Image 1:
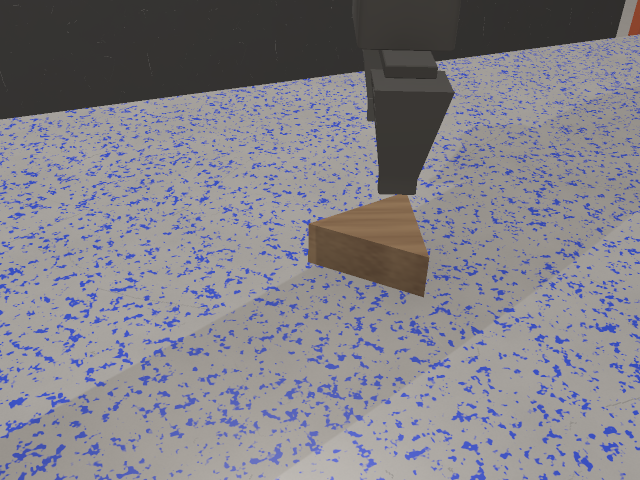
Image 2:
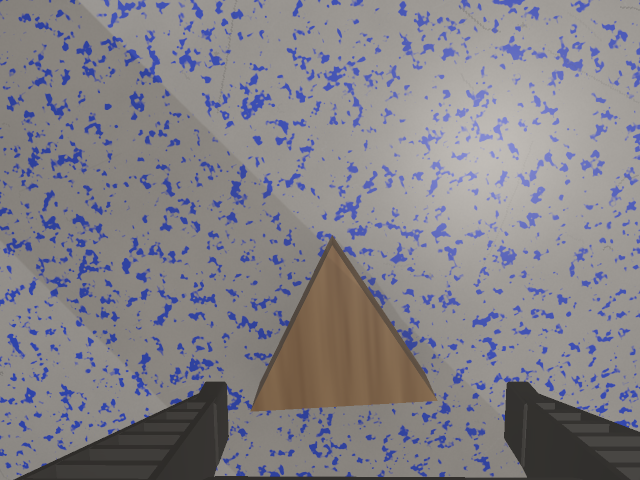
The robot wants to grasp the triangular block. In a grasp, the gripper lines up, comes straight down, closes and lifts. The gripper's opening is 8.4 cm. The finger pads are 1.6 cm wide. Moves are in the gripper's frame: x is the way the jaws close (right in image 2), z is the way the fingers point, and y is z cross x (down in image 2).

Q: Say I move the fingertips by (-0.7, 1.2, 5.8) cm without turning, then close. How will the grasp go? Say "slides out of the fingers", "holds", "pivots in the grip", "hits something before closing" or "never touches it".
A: holds
